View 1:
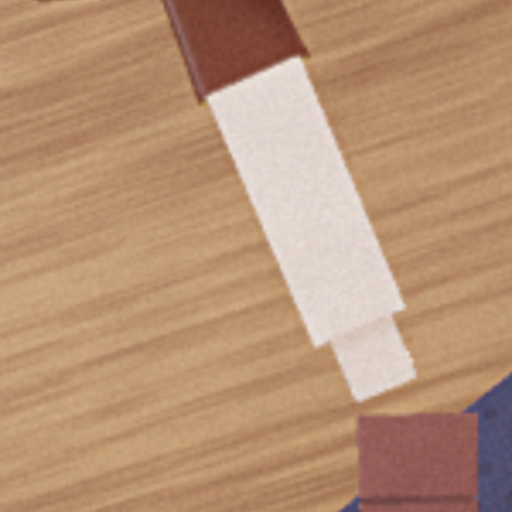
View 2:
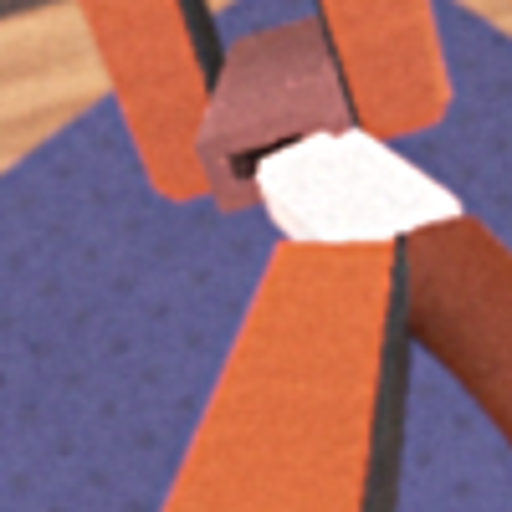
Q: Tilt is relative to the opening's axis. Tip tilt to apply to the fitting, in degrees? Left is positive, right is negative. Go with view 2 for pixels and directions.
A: -18°
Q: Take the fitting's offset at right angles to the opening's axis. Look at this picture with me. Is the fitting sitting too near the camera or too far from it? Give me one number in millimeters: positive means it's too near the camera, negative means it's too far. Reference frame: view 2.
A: +1.5 mm
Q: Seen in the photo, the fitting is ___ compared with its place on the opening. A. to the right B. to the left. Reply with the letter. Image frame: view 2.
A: A
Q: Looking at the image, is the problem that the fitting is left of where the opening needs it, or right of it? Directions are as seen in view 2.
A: It's right of it.
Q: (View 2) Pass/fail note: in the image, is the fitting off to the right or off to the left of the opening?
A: Off to the right
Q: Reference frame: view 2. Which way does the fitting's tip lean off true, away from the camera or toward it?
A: Away
